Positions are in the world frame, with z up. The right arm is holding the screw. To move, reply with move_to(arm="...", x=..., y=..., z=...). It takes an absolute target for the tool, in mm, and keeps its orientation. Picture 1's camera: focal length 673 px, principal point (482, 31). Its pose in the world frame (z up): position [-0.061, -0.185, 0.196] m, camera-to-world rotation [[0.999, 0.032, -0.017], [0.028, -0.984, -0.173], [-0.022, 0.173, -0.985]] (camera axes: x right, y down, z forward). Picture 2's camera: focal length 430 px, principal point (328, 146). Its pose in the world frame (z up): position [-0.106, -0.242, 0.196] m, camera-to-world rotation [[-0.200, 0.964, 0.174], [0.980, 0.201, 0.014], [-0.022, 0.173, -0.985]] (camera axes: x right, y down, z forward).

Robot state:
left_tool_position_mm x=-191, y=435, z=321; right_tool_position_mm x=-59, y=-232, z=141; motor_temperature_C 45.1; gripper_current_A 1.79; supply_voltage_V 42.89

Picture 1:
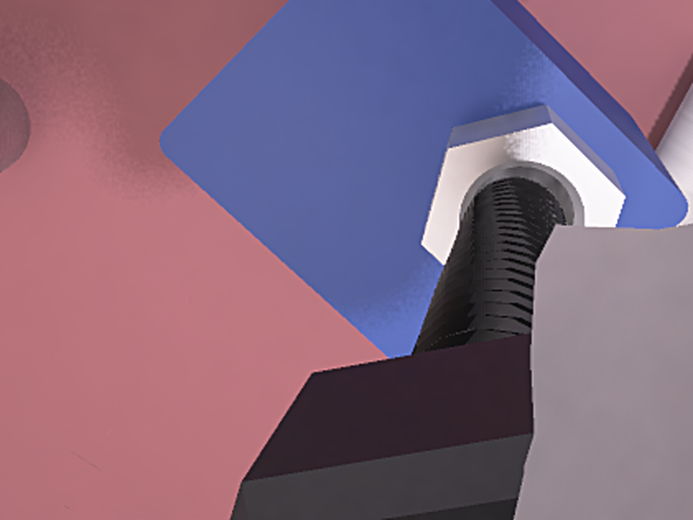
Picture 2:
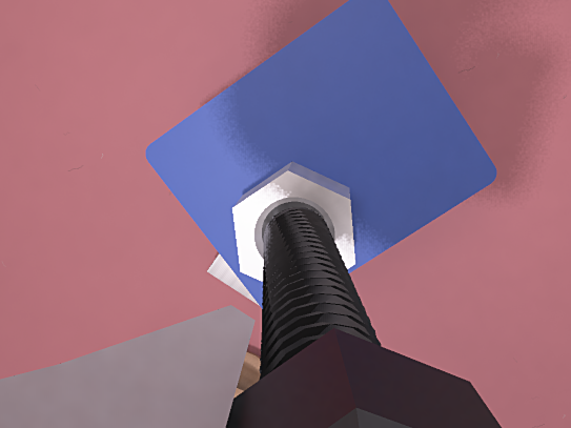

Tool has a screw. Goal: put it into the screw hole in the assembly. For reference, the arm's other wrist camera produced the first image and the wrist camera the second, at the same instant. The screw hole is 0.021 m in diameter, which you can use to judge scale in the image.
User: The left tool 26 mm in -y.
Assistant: move_to(arm="left", x=-191, y=409, z=321)
